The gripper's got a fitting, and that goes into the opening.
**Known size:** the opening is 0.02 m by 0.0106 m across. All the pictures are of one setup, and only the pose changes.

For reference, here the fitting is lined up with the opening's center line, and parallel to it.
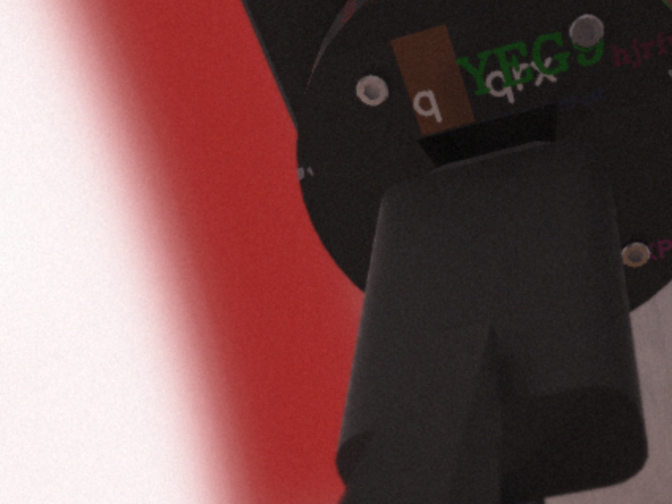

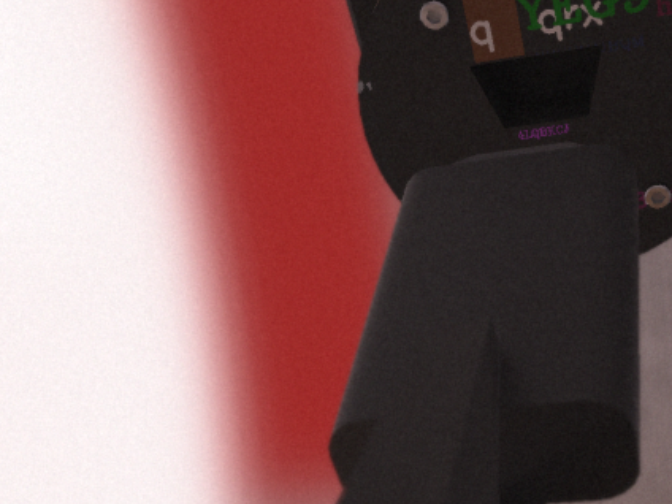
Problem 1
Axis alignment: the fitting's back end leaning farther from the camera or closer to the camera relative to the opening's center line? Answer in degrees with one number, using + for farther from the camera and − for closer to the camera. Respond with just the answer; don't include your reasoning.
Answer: 0
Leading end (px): [525, 170]
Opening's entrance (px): [540, 89]
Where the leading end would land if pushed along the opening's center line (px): [537, 88]
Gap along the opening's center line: 24.9 mm

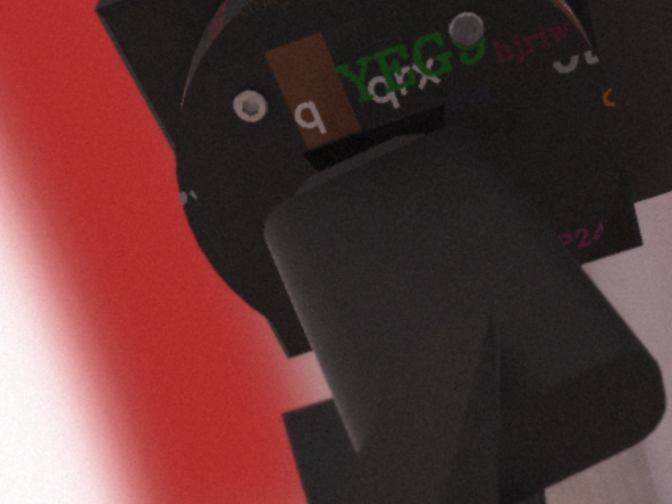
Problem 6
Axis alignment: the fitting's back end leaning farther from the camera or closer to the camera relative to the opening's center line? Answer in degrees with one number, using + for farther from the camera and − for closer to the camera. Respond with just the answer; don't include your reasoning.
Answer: +1
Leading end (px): [361, 176]
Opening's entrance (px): [386, 163]
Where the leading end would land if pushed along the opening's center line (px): [361, 167]
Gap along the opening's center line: 2.5 mm

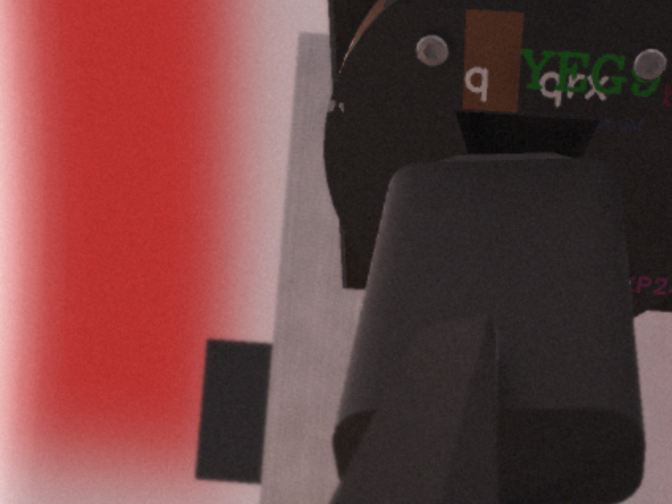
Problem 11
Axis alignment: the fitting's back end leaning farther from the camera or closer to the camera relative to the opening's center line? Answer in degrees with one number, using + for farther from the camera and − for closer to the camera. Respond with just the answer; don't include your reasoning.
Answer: 0
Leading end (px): [505, 175]
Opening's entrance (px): [524, 151]
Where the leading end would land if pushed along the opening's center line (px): [508, 145]
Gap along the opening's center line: 8.9 mm
